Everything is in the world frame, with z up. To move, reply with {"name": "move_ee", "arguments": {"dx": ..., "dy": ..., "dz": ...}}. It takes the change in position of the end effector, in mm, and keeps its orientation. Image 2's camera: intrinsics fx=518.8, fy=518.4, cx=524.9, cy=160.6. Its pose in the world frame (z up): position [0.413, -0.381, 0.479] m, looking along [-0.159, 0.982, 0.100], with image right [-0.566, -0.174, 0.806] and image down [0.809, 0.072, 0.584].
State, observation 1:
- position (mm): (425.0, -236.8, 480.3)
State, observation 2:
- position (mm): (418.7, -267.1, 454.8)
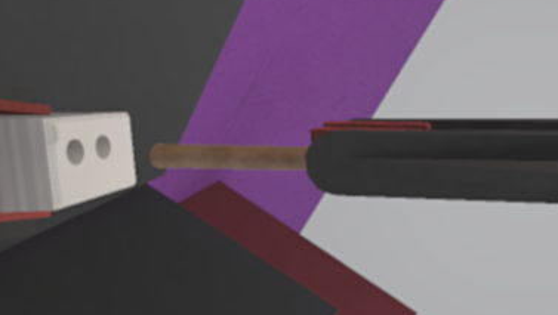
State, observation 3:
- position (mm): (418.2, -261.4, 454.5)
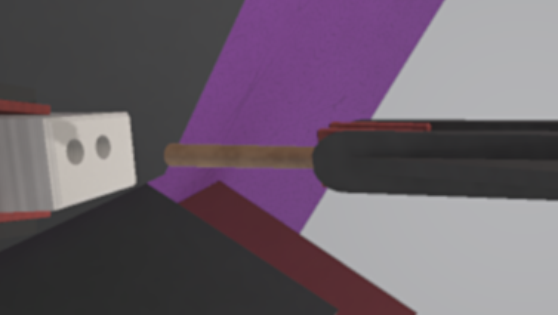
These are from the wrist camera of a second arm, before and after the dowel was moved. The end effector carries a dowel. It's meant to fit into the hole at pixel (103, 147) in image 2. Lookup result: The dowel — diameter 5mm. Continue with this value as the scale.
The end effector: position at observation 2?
(418.7, -267.1, 454.8)
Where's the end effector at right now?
(418.2, -261.4, 454.5)
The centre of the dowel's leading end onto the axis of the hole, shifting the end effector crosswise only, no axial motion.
{"name": "move_ee", "arguments": {"dx": -1.7, "dy": 2.0, "dz": -1.3}}
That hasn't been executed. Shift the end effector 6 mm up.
{"name": "move_ee", "arguments": {"dx": 0.0, "dy": 0.0, "dz": 6.0}}
